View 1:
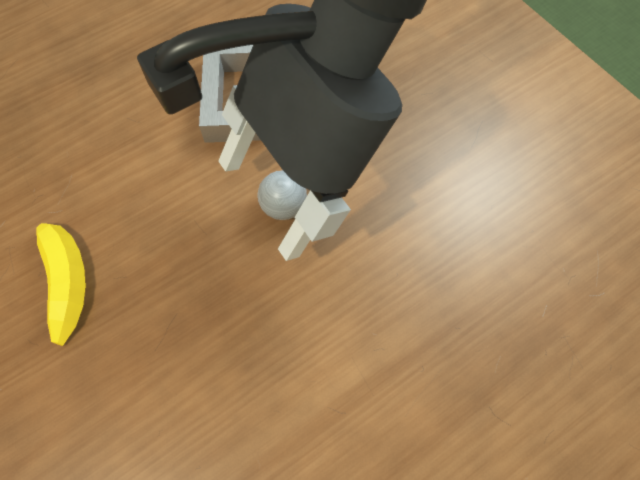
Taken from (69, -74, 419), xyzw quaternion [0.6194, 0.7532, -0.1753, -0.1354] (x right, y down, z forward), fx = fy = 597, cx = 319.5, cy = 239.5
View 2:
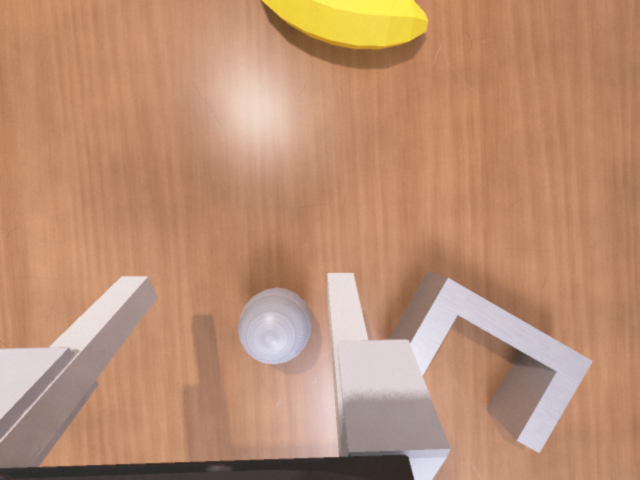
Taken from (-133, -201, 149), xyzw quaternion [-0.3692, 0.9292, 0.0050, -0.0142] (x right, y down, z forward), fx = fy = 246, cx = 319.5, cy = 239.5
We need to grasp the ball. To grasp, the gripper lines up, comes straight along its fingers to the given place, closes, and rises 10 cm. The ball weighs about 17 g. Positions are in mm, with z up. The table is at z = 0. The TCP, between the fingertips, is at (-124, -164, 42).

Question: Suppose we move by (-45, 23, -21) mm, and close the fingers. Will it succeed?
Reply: No.
